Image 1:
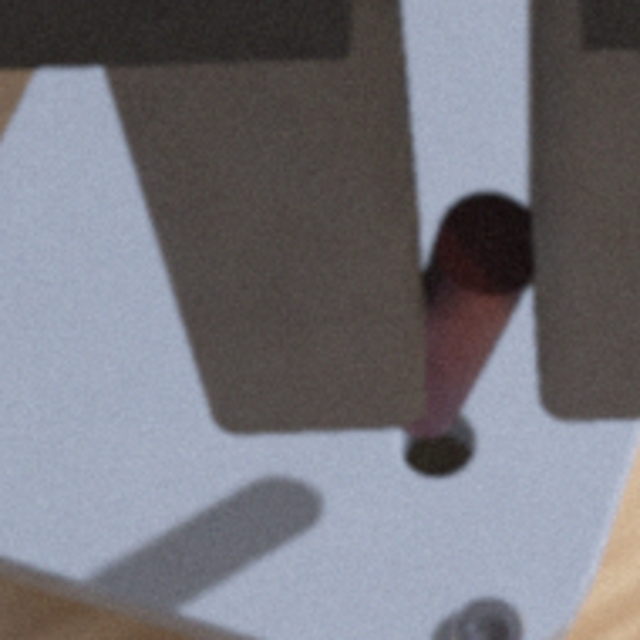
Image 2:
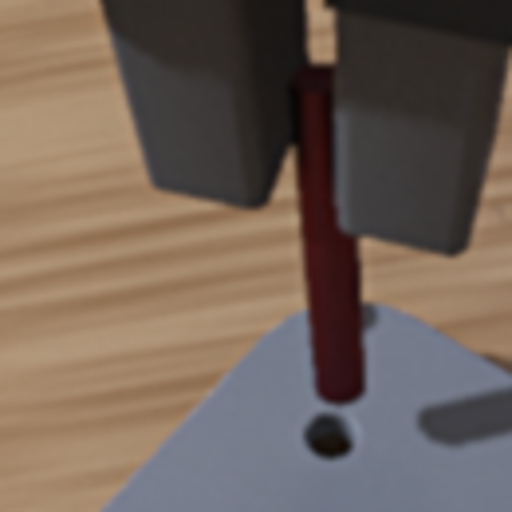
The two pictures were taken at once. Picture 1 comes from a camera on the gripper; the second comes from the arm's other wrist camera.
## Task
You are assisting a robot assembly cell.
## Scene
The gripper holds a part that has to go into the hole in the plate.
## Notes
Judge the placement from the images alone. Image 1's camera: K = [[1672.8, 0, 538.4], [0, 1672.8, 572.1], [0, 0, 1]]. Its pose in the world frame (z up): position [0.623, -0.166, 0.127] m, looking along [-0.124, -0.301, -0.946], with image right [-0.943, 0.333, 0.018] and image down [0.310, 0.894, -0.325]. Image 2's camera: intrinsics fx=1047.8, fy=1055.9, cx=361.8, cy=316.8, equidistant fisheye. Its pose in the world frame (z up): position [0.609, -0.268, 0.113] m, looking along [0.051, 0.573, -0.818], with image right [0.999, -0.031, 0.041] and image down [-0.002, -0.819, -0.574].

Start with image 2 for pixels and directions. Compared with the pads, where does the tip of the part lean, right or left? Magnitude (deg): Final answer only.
right, 8°
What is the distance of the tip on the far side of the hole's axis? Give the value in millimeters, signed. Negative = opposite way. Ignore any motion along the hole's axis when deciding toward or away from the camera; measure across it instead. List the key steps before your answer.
Image 2: tip at (340, 387), hole at (331, 435)
Image 1: tip at (423, 400), hole at (436, 442)
Let g be the gap along the axis, d the offset away from image 2's camera, and s the offset to the right in image 2
s ≈ 0.7 mm
In image 2 it looks 4.8 mm out along the axis: 0.48 g + 0.88 d - 0.01 s = 4.8
In image 1 it looks 3.0 mm out along the axis: 0.4 g - 0.9 d - 0.16 s = 3.0
Solving: g = 9.0 mm, d = 0.5 mm
=> +0.5
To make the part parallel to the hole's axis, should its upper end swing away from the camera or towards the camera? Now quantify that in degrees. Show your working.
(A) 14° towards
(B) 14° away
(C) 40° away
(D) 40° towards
Tip at (340, 387)
30 mm back along its center line: (322, 123)
If it were straight, that would be at (349, 181)
The difference has a component of 65.2 px away from the camera
At about 9.11 px/mm, that's 65.2 / 9.11 = 7.2 mm
Its upper end leans asin(7.2 / 30) = 14° that way, so its tip points towards the camera
=> A
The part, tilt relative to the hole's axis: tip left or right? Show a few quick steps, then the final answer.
Tip at (340, 387)
30 mm back along its center line: (322, 123)
If it were straight, that would be at (349, 181)
The difference has a component of 30.0 px left
At about 12.62 px/mm, that's 30.0 / 12.62 = 2.4 mm
Its upper end leans asin(2.4 / 30) = 5° that way, so its tip points right
=> right
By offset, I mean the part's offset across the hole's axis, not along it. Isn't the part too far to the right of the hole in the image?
Yes
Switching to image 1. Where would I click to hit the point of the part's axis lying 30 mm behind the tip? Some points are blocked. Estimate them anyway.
(478, 270)
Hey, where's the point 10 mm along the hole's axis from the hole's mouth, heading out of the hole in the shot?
(430, 384)
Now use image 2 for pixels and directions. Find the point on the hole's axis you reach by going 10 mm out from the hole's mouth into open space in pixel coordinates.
(333, 386)
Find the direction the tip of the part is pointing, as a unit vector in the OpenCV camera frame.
[0.03, 0.75, 0.66]
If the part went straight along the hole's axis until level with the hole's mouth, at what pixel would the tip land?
(338, 430)
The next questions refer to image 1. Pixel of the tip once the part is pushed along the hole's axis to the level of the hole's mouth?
(429, 452)
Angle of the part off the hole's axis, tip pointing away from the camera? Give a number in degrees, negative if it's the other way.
+13
